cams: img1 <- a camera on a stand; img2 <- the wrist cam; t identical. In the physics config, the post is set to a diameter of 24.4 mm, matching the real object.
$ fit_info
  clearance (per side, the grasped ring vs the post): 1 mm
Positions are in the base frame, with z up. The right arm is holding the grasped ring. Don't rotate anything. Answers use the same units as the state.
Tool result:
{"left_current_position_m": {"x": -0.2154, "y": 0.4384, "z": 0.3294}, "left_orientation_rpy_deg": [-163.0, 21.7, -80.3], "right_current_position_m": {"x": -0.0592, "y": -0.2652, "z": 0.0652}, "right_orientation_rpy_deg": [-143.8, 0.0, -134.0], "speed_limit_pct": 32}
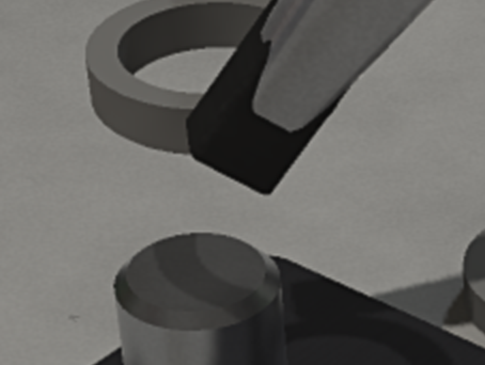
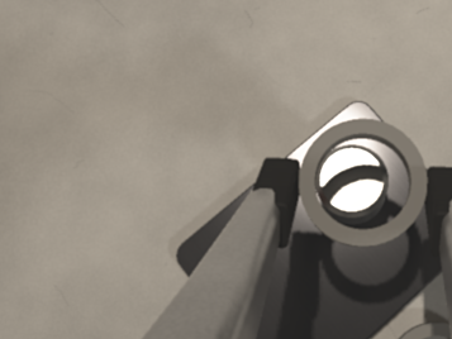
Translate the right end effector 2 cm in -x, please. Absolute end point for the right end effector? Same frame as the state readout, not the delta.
{"x": -0.0792, "y": -0.2652, "z": 0.0652}
